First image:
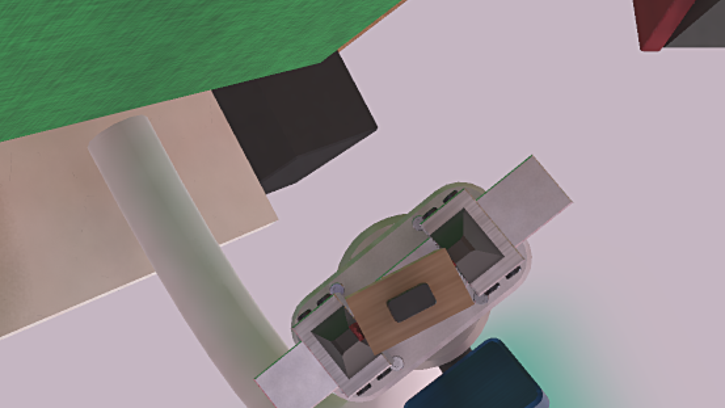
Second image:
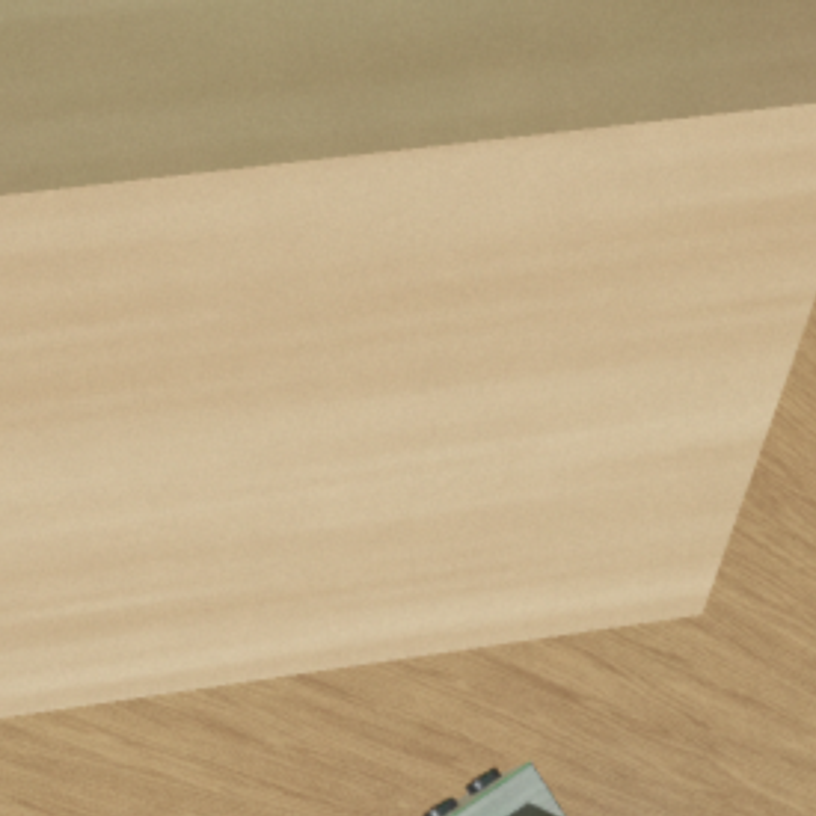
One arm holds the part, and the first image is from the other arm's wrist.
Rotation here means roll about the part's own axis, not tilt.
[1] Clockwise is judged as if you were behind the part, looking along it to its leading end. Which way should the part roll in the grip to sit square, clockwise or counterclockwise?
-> clockwise
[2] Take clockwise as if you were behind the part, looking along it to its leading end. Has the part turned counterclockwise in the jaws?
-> yes
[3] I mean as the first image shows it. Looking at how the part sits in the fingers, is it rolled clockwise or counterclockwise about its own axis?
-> clockwise
